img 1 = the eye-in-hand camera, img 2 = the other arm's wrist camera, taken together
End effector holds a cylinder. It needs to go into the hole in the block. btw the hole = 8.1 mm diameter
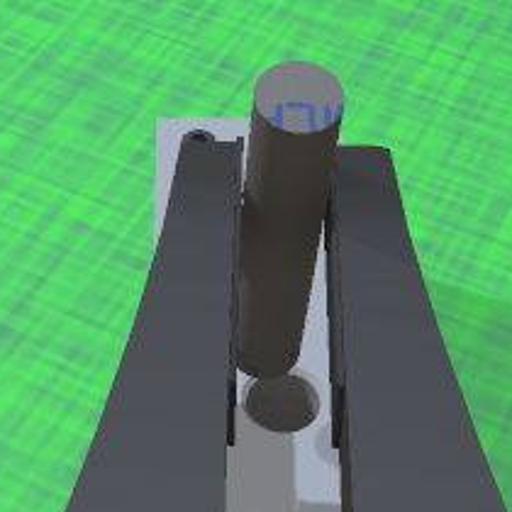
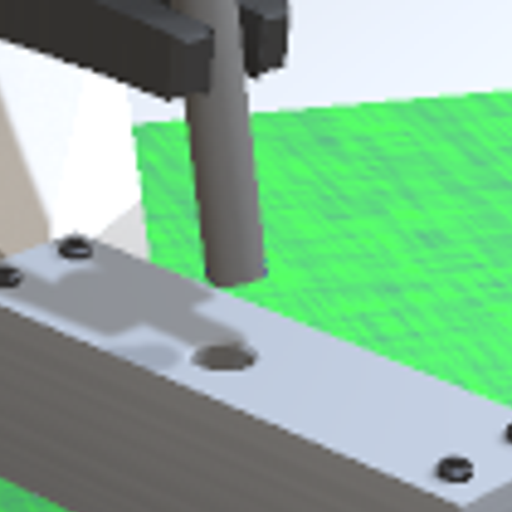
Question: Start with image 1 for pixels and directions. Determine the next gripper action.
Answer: Swing the cylinder's rear end 2° left and 11° farther from the camera, pivoting on its tip. Move the cylinder 2.5 mm right and 0.6 mm farther from the camera. Then guide it straight in.
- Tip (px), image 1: [263, 346]
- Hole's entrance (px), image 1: [283, 398]
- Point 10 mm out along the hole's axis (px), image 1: [288, 338]
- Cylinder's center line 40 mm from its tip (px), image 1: [296, 113]
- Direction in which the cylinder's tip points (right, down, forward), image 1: [-0.06, 0.64, 0.76]
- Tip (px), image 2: [236, 277]
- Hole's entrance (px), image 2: [222, 355]
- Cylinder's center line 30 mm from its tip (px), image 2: [205, 14]
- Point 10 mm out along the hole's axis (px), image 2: [225, 276]
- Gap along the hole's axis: 9.1 mm
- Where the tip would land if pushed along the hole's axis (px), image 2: [234, 348]
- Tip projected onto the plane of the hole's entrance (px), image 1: [260, 401]
